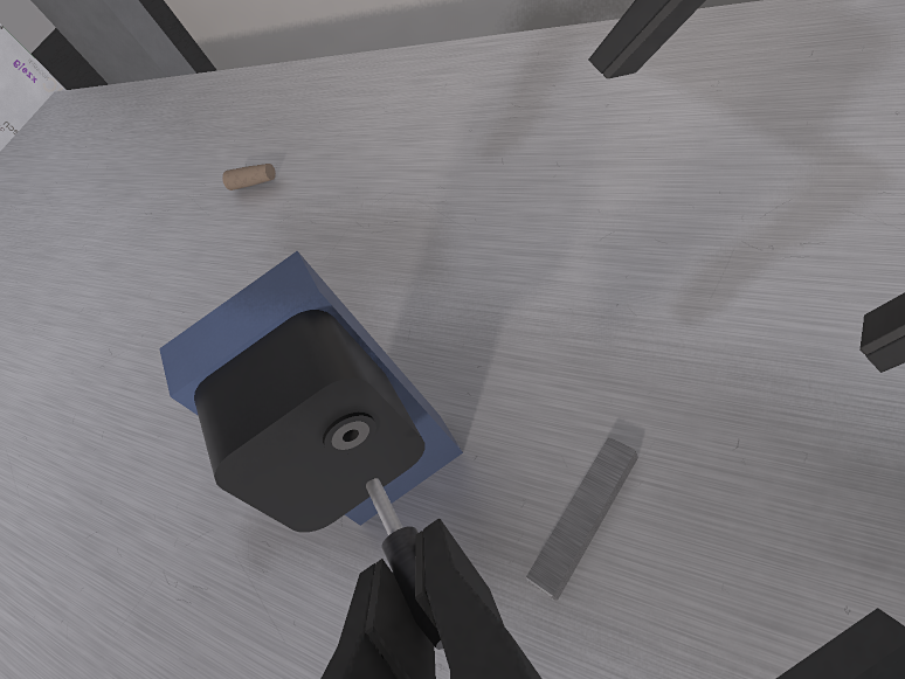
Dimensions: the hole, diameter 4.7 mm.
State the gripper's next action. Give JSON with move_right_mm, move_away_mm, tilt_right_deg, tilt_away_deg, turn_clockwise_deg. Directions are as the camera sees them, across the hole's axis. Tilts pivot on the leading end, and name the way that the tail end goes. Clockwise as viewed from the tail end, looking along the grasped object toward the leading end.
{"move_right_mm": 0.2, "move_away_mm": -7.7, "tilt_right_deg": 0, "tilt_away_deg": 0, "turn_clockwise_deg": 0}

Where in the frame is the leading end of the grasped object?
x=371, y=481

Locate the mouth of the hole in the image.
x=350, y=435

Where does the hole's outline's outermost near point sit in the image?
x=348, y=430

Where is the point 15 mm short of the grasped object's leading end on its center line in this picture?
x=394, y=529

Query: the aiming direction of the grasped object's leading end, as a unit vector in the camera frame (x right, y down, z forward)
[-0.42, -0.59, 0.69]

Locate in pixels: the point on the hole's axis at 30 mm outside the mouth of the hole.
x=394, y=529

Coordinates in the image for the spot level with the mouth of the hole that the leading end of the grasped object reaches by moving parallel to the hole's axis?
x=357, y=451

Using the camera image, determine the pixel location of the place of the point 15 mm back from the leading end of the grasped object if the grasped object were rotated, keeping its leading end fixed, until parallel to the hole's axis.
x=394, y=529
